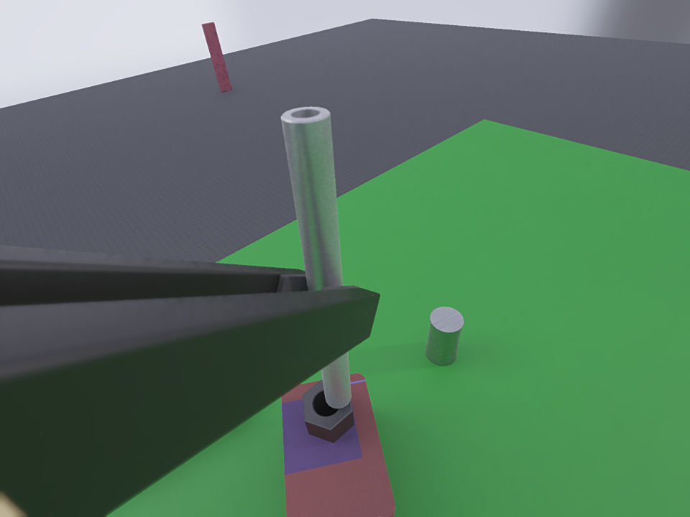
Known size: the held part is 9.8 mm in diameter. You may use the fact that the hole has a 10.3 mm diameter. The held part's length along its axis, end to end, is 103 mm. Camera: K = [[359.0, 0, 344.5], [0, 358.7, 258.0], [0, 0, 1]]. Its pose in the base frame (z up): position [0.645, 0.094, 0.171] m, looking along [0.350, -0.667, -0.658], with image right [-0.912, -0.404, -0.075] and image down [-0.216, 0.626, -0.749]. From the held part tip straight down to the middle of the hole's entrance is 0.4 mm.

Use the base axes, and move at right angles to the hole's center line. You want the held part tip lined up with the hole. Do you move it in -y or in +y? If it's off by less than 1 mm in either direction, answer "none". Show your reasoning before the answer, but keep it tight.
Move right ≈ -4.7 mm, along [-0.81, -0.59, 0.00]
Move away from the camera ≈ -1.1 mm, along [0.59, -0.81, 0.00]
y: -4.7 × -0.59 + -1.1 × -0.81 = 3.7 mm
Final answer: +y

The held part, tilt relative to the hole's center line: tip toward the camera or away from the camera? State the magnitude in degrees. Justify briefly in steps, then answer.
If it were straight, the held part would be seen about 28° from end-on
It's seen about 31° from end-on
Its rear end leans 31 - 28 = 3° away from the camera, so its tip points toward the camera
Final answer: toward, 3 degrees

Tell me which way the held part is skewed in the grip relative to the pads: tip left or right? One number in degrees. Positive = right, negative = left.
0

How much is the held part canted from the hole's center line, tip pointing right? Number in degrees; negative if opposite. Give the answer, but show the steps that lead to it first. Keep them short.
Tip at (338, 396)
50 mm back along its center line: (327, 302)
If it were straight, that would be at (322, 309)
The difference has a component of 5.9 px right
At about 3.49 px/mm, that's 5.9 / 3.49 = 1.7 mm
Its rear end leans asin(1.7 / 50) = 2° that way, so its tip points left
Final answer: -2

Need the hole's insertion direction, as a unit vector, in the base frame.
[0.00, 0.00, -1.00]

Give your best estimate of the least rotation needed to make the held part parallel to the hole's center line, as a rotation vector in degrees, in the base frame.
[-3, 0, 0]

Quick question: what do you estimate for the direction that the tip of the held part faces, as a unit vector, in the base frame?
[0.00, 0.06, -1.00]

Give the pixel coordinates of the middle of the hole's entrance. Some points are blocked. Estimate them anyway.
(326, 402)

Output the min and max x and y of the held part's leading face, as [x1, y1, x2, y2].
[325, 384, 351, 408]

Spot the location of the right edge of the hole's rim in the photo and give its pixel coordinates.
(340, 399)

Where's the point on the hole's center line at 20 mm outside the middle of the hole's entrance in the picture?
(320, 373)

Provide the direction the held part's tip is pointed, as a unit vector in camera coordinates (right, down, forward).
[0.05, 0.78, 0.62]

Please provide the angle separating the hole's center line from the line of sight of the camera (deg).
28 degrees

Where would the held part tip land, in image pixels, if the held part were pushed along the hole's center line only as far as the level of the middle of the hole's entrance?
(338, 396)
